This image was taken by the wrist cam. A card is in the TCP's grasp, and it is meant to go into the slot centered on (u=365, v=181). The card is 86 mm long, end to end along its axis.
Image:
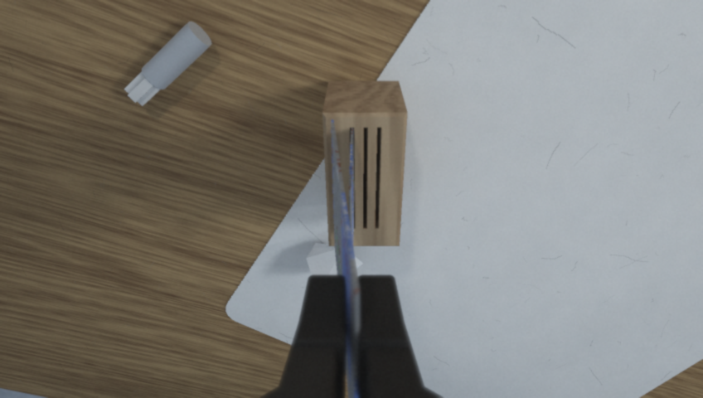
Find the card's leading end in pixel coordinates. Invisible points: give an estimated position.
[334, 187]
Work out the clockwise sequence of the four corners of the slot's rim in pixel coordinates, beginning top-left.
[363, 128], [367, 128], [366, 227], [363, 227]
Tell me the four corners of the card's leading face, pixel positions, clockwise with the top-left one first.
[331, 123], [333, 123], [336, 242], [334, 242]
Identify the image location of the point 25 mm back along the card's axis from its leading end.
[338, 224]
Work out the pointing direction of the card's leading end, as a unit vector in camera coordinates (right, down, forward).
[-0.09, -0.51, 0.86]
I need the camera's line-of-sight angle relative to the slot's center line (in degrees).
29
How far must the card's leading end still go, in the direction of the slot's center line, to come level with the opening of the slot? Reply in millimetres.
38.3 mm
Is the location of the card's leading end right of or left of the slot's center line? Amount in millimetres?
13.1 mm left
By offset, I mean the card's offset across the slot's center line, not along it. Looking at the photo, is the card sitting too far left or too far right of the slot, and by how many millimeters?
Too far left, 13.1 mm
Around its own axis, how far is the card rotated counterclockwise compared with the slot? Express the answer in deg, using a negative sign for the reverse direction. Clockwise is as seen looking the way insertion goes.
-1
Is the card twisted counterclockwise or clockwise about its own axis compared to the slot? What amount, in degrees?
1 degree clockwise
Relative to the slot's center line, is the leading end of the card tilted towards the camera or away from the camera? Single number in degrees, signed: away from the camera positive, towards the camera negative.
1
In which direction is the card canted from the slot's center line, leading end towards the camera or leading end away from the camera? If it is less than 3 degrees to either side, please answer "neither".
neither
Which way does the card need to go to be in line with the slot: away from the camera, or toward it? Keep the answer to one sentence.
It needs to go away from the camera.
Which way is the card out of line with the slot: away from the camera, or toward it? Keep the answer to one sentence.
It is out of line toward the camera.
